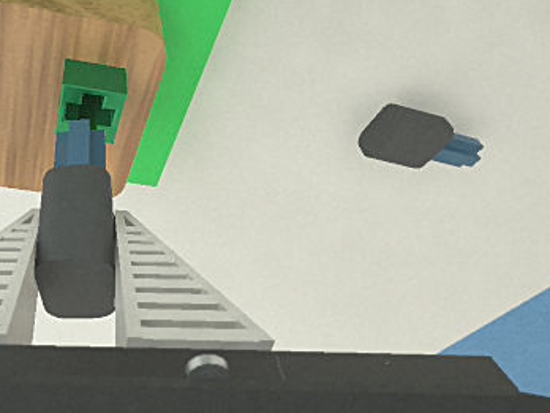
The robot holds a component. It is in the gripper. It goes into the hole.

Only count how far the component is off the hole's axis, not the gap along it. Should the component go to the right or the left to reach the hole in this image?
The right
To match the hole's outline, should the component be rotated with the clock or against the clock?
with
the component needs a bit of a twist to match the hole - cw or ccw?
cw
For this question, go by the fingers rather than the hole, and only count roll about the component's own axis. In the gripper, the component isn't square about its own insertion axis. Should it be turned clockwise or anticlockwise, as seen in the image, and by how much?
clockwise, 5°
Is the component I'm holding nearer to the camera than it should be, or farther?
It's farther than it should be.
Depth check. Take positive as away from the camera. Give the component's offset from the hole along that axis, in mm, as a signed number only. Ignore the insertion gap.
+1.7
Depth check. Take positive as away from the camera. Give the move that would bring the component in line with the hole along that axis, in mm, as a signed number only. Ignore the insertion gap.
-1.7
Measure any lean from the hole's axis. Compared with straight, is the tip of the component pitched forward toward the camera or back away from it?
The tip is pitched forward toward the camera.
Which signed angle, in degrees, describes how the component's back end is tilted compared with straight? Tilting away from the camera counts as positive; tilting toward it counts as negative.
+2°
